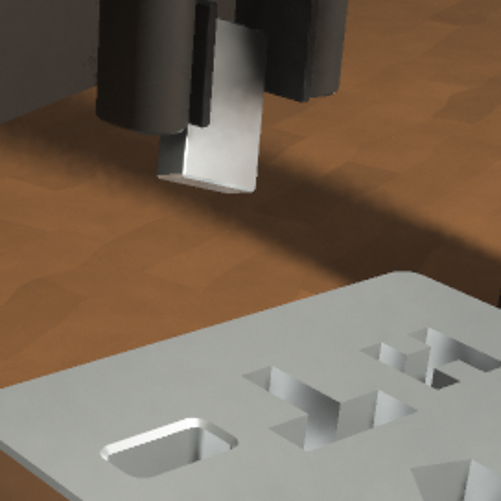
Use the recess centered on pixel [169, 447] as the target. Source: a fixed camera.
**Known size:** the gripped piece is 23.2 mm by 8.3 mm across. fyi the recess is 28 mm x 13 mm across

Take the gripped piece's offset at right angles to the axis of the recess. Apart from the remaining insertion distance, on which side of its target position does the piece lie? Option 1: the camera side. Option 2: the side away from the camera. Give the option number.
2
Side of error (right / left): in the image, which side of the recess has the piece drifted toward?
Right
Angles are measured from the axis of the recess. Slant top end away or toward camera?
toward
